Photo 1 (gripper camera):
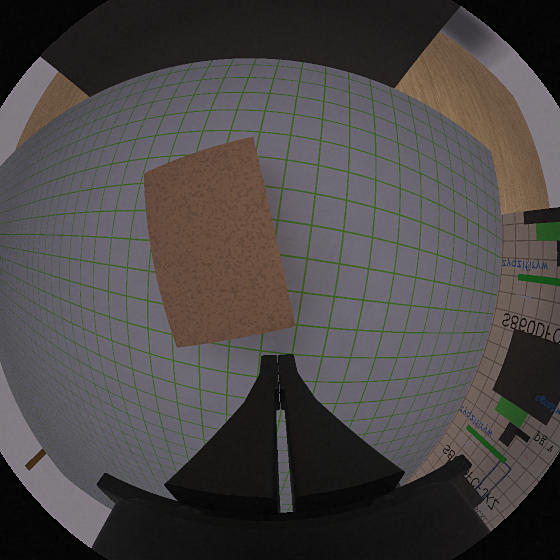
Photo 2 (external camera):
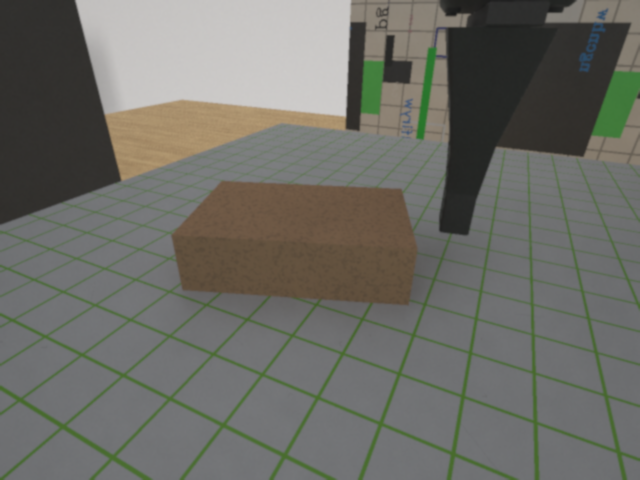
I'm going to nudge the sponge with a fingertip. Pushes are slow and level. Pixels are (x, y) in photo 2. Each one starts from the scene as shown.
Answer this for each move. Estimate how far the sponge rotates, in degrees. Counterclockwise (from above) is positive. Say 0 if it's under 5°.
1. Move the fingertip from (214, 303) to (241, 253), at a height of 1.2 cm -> -17
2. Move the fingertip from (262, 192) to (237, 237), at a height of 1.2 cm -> 34
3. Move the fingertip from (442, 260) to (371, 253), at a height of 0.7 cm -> 0
